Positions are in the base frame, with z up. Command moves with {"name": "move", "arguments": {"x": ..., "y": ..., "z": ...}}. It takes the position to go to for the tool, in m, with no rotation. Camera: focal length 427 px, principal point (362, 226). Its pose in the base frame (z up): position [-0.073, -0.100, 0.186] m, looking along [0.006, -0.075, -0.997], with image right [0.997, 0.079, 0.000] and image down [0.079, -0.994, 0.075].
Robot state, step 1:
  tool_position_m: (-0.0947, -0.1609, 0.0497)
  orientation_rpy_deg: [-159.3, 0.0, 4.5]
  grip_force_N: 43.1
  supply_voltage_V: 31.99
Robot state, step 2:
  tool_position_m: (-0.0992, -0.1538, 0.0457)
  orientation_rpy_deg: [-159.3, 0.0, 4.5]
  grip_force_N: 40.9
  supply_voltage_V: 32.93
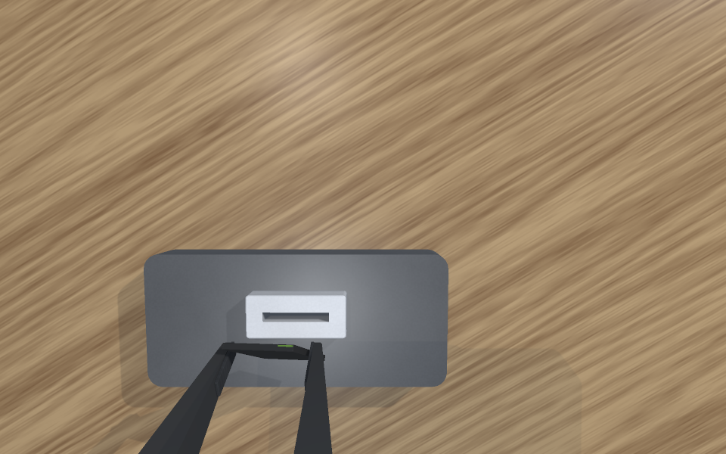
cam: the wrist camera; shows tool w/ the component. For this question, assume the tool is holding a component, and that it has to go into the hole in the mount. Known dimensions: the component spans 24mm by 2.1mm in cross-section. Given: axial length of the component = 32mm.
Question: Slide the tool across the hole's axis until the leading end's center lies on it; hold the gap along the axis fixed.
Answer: {"name": "move", "arguments": {"x": -0.1006, "y": -0.1402, "z": 0.0457}}
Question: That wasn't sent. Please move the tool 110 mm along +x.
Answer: {"name": "move", "arguments": {"x": 0.0108, "y": -0.1538, "z": 0.0457}}
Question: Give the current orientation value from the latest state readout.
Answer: [-159.3, 0.0, 4.5]
